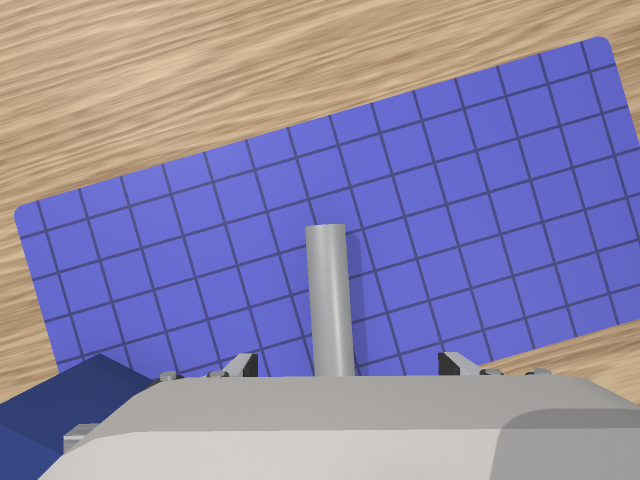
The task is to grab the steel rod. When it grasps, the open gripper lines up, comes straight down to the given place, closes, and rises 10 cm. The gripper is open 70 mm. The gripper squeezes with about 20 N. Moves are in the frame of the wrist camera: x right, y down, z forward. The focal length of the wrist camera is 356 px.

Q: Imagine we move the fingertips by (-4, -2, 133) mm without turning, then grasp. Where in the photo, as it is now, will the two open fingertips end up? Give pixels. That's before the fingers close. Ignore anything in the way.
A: (283, 306) and (375, 305)

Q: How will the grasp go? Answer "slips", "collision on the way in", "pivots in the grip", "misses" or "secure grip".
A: secure grip

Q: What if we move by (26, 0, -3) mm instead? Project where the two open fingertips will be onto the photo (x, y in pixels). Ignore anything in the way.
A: (324, 376) and (508, 375)

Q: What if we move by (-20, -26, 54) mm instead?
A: (238, 288) and (368, 287)
